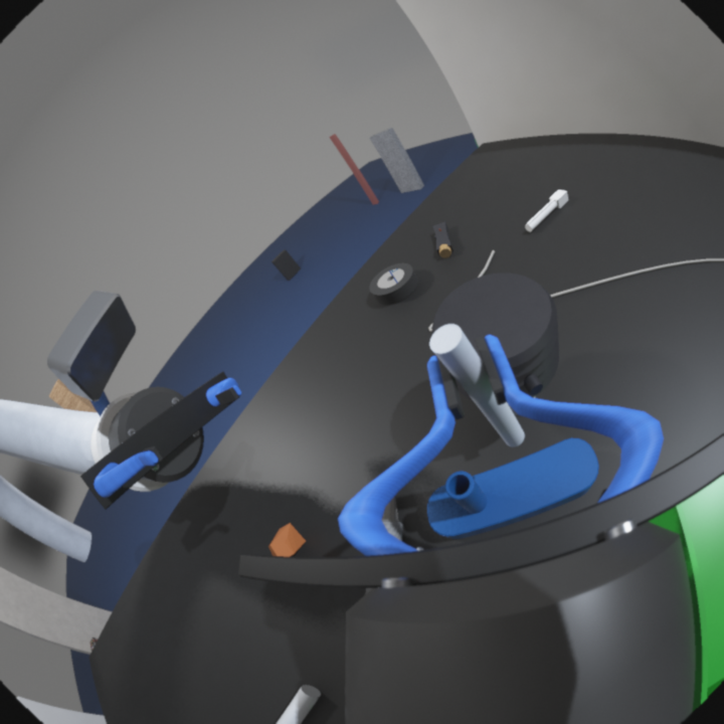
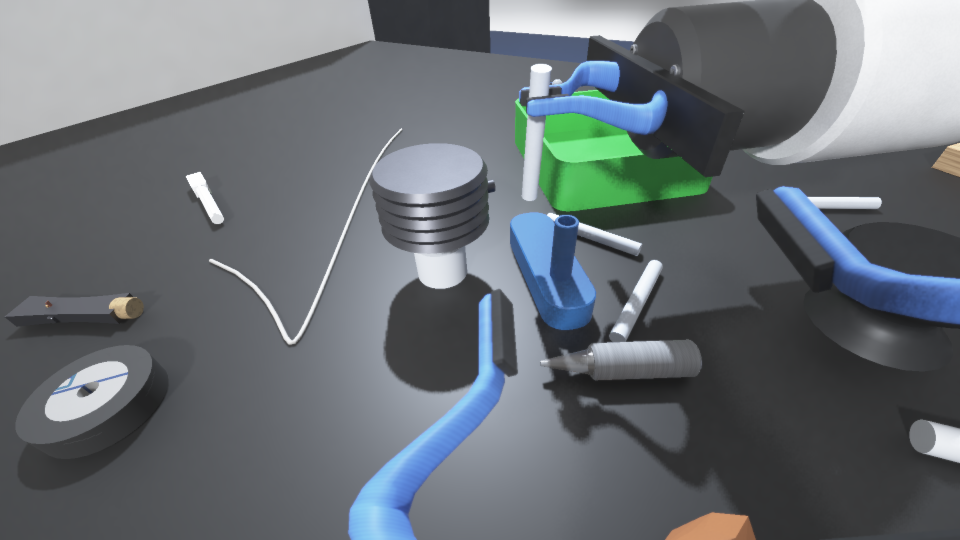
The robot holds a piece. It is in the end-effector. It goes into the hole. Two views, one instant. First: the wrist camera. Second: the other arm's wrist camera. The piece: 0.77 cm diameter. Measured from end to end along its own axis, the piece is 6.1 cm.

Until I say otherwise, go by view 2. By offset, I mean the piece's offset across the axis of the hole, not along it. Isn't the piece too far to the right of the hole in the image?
No
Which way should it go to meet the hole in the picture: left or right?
Right
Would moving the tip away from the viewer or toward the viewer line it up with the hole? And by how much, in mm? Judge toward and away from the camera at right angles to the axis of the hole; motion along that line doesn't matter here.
19.2 mm toward
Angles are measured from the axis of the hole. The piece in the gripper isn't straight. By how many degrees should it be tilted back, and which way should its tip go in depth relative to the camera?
7.8°, tip toward the camera
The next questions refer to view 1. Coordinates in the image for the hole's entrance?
(459, 484)
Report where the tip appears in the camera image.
(514, 437)
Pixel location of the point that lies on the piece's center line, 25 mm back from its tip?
(495, 409)
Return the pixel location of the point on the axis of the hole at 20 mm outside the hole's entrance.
(444, 468)
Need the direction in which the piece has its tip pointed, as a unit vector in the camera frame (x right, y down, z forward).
[0.62, 0.53, 0.58]
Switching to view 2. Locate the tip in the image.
(529, 196)
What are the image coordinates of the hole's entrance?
(566, 220)
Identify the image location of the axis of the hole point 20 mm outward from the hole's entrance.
(571, 181)
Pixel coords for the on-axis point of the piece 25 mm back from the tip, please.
(533, 151)
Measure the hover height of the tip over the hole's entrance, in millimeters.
0.7
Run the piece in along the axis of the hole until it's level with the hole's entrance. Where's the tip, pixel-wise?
(529, 197)
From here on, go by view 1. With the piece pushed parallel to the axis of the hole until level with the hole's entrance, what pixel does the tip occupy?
(514, 437)
